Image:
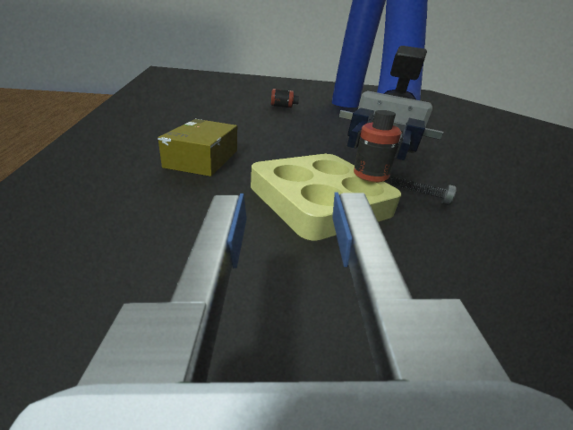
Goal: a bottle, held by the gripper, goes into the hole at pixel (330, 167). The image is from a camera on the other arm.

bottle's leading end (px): (370, 175)
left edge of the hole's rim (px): (312, 163)
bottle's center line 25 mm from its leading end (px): (376, 149)
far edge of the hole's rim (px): (333, 160)
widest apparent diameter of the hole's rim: 38 px
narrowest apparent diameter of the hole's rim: 14 px
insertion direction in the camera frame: [-0.11, 0.84, 0.53]
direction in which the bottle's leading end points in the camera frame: [-0.05, 0.83, 0.56]
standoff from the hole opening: 1.1 mm
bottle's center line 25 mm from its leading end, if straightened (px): (378, 148)
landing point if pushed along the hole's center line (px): (370, 176)
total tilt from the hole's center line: 4°
